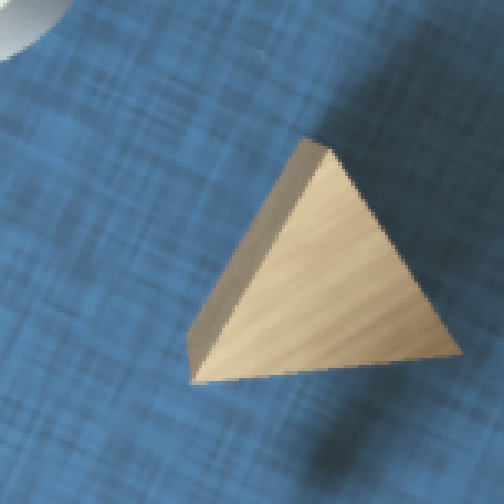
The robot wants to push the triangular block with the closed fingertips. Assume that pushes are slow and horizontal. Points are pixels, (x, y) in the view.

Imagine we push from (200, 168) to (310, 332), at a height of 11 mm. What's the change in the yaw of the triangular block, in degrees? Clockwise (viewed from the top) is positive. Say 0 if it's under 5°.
-43
